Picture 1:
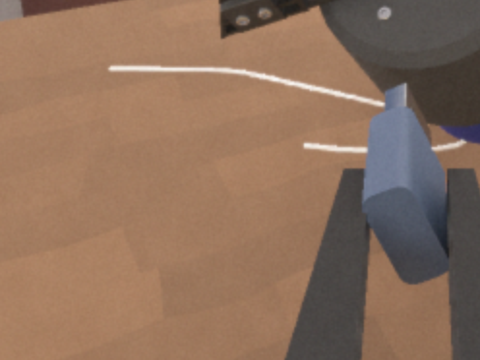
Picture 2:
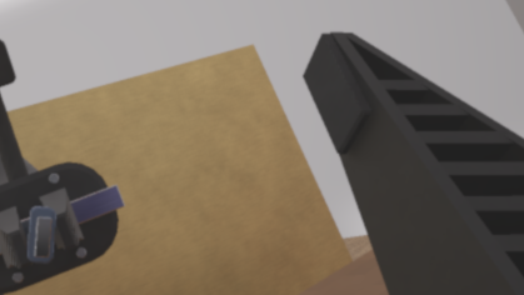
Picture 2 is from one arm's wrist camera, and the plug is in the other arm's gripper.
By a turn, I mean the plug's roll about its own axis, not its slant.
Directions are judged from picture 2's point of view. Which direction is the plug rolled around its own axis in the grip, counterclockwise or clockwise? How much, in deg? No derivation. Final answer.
clockwise, 25 degrees
